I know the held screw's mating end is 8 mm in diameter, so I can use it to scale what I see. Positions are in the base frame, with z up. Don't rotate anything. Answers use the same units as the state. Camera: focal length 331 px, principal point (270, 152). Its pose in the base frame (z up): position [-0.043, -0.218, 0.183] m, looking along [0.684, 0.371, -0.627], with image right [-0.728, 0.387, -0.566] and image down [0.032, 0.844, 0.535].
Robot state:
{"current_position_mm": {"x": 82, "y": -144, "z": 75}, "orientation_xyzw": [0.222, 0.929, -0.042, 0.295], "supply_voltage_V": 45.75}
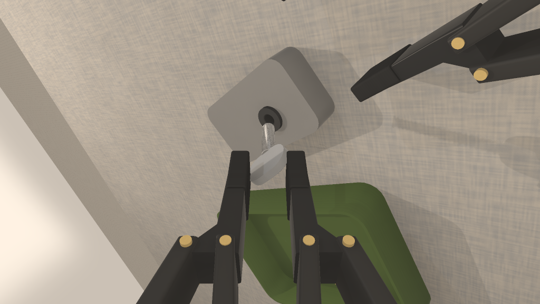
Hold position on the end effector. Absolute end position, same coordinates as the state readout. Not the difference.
{"x": 82, "y": -144, "z": 75}
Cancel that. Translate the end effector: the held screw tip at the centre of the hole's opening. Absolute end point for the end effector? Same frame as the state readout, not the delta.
{"x": 97, "y": -142, "z": 57}
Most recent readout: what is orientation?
[0.222, 0.929, -0.042, 0.295]
